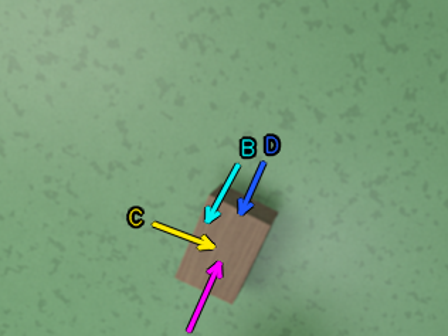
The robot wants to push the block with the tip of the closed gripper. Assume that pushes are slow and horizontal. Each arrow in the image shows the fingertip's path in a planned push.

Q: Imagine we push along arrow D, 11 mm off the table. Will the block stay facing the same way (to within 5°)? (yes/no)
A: yes
